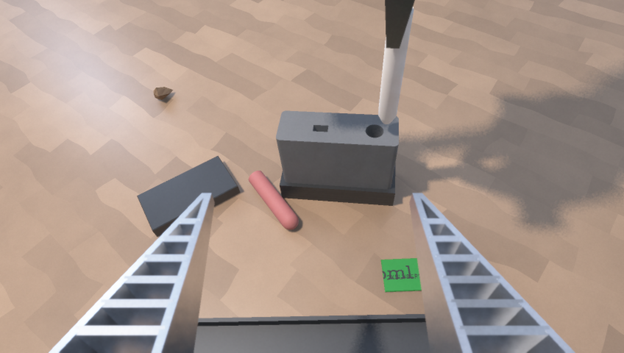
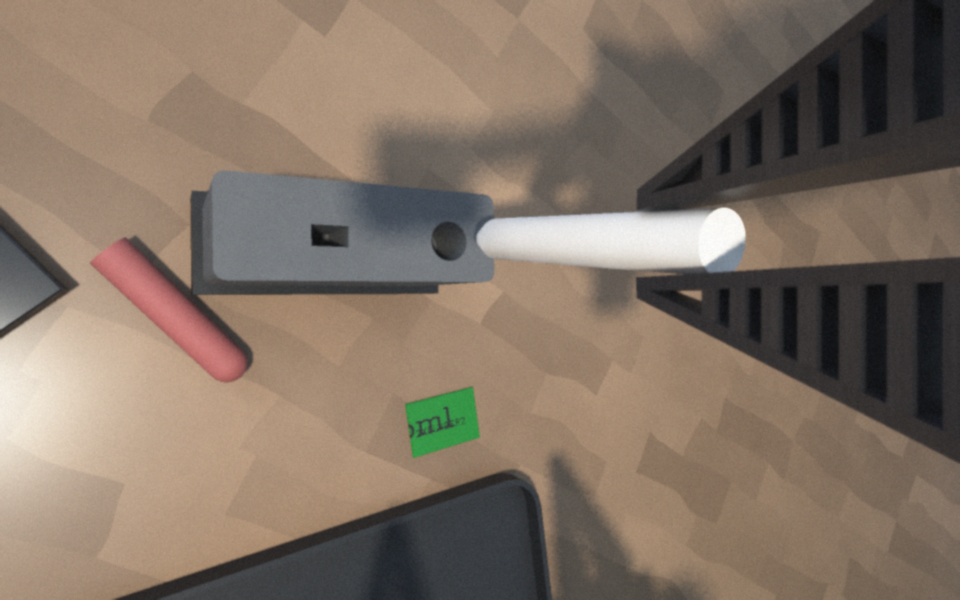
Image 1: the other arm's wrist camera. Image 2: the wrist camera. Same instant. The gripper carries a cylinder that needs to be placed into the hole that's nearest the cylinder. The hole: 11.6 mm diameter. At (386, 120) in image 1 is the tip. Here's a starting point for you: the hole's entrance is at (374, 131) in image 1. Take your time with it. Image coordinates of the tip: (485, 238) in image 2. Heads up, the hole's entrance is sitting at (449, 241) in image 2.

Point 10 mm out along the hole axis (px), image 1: (375, 120)
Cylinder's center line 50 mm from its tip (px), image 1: (394, 59)
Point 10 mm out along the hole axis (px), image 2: (464, 237)
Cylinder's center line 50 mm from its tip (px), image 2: (602, 240)
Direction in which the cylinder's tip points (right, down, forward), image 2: [-0.47, -0.10, 0.87]
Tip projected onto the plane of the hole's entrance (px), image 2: (469, 242)
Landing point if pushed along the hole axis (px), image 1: (385, 131)

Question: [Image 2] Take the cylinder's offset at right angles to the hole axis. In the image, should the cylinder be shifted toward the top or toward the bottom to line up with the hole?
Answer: Toward the top

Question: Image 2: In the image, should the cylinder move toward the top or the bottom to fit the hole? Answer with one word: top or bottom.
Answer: top

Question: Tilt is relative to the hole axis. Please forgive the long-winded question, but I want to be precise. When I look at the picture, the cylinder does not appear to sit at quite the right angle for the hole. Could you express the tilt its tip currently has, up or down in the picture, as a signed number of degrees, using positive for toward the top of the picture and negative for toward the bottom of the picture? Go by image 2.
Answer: +6°

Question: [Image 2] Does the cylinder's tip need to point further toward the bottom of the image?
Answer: Yes

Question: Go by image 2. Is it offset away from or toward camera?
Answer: Away

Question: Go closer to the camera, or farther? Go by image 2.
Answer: Closer.

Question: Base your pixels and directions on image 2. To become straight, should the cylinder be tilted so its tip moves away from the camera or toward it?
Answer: It should be tilted so its tip moves toward the camera.

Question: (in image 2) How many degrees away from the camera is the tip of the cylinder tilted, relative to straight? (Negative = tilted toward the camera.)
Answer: 2°

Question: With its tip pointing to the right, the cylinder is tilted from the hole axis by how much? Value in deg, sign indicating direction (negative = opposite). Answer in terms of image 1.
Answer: 0
